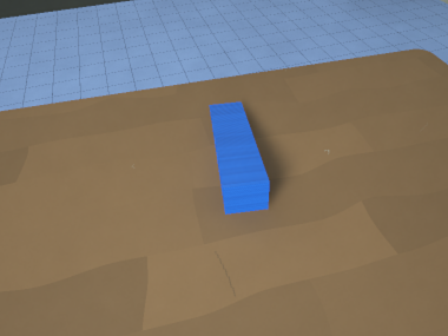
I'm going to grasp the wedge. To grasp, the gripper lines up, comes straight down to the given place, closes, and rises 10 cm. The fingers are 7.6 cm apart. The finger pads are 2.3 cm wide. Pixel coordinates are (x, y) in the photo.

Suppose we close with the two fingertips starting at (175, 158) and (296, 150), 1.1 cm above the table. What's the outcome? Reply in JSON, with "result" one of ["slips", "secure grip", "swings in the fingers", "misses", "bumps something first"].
{"result": "secure grip"}
